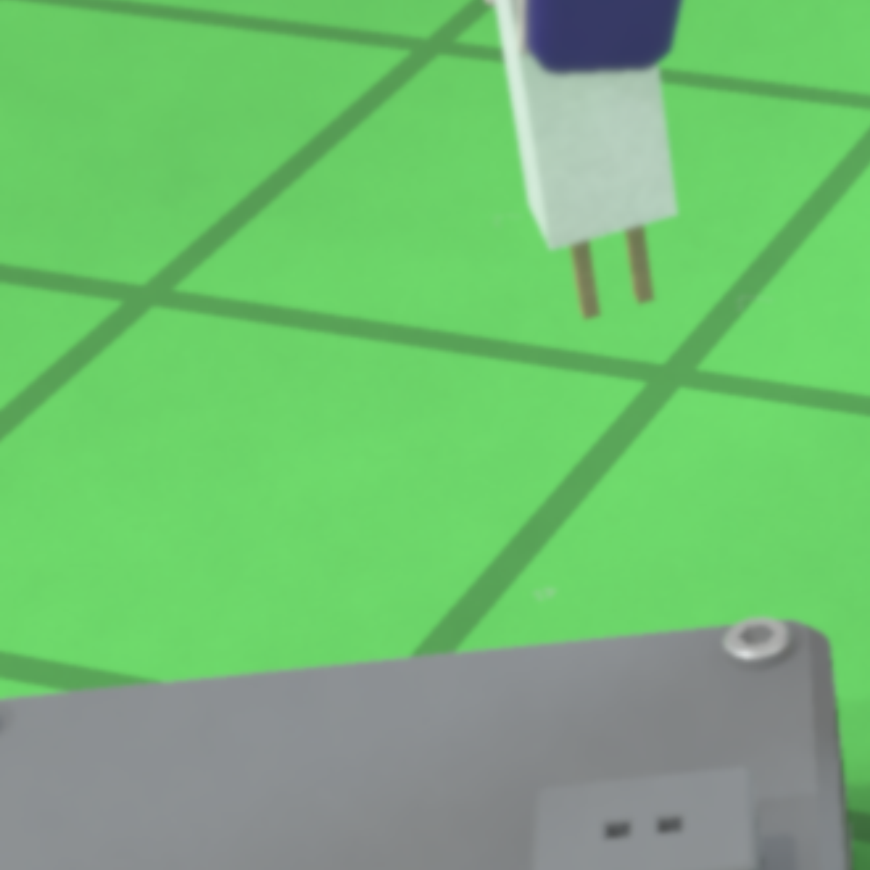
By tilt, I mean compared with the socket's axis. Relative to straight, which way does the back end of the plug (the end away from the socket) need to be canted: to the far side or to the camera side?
Far side

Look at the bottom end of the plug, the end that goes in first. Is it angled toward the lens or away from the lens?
away

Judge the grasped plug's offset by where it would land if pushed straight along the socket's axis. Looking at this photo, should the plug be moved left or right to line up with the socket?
It should be moved left.

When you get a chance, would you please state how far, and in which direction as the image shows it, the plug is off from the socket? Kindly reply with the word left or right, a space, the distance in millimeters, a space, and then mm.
right 2.9 mm

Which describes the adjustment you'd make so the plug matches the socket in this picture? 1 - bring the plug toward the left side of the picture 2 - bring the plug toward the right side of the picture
1

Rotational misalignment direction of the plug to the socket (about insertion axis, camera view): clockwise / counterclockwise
counterclockwise
